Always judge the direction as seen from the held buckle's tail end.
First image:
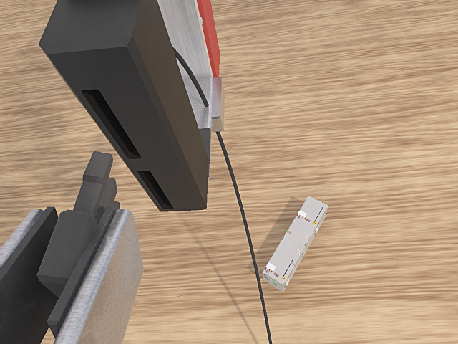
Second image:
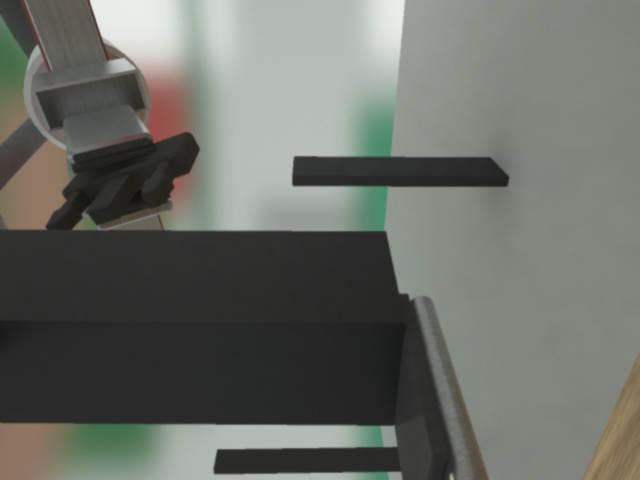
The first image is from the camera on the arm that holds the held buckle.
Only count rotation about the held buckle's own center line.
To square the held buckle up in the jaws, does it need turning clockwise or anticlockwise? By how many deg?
13° anticlockwise

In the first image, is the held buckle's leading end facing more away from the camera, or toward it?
Away
